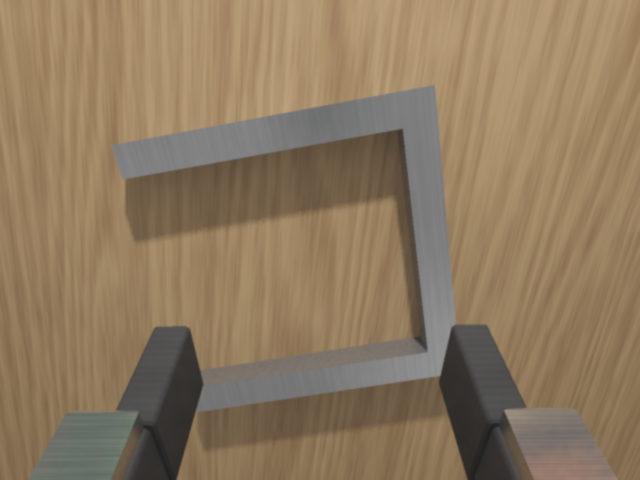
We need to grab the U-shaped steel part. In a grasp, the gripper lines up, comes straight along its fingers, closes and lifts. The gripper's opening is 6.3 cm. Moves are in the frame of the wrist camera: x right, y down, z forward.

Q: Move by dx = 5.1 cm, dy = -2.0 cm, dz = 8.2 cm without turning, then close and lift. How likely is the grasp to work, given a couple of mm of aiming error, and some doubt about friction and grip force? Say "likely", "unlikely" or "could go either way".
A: could go either way

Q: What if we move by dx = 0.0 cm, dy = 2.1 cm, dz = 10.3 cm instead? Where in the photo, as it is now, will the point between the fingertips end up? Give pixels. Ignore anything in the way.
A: (320, 340)

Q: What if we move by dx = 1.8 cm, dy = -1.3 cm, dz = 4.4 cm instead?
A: (370, 285)

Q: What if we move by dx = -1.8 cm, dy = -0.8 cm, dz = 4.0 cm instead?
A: (269, 302)

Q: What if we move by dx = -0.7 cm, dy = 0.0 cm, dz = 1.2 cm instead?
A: (297, 343)
